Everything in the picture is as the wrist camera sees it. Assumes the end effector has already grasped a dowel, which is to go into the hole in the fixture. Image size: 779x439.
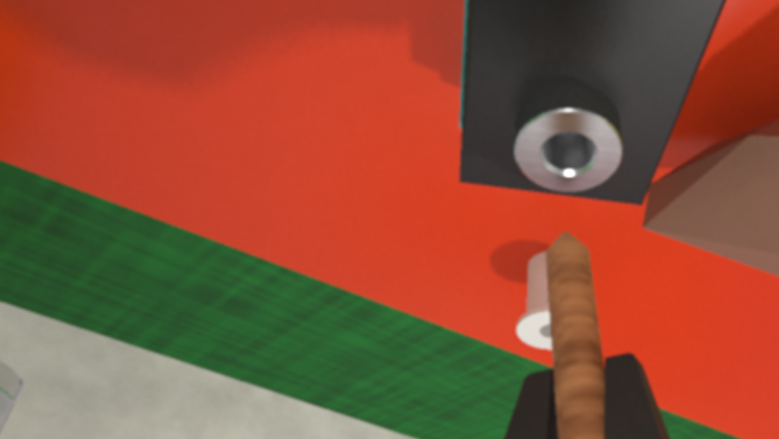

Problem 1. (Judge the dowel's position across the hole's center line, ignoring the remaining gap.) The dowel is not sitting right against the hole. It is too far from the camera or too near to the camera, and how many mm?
Too far from the camera, by 16.2 mm.
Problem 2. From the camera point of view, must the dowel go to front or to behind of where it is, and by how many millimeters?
To front, 16.2 mm
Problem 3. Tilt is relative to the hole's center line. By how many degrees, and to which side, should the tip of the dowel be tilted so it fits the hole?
4° to the right
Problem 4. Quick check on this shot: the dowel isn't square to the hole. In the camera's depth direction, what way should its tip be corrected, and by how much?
Toward the camera, 3°
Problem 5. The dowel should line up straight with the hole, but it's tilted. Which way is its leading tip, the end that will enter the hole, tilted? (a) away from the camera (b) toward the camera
a
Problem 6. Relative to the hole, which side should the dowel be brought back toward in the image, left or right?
Right
